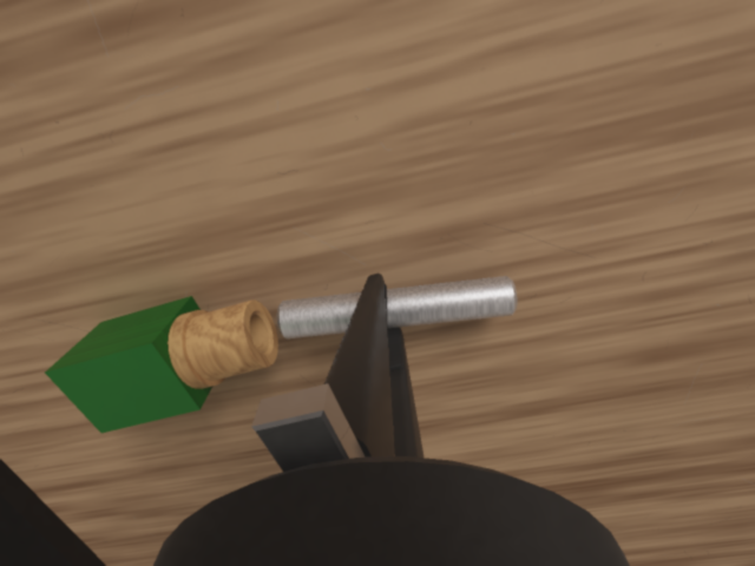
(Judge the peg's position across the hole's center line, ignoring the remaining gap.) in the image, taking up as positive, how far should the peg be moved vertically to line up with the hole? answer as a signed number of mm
-2.9 mm
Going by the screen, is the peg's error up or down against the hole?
The error is up on the screen.
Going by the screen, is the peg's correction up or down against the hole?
The correction is down on the screen.
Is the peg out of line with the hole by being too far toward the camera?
No
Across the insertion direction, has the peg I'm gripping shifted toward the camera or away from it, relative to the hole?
It has shifted away from the camera.
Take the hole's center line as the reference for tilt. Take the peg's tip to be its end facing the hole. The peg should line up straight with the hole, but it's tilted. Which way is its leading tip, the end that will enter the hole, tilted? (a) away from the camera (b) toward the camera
b
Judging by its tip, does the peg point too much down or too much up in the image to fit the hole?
up
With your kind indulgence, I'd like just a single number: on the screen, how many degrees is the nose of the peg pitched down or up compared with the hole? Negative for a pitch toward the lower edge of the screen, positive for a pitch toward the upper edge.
+9°
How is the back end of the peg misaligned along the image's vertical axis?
Tilted down
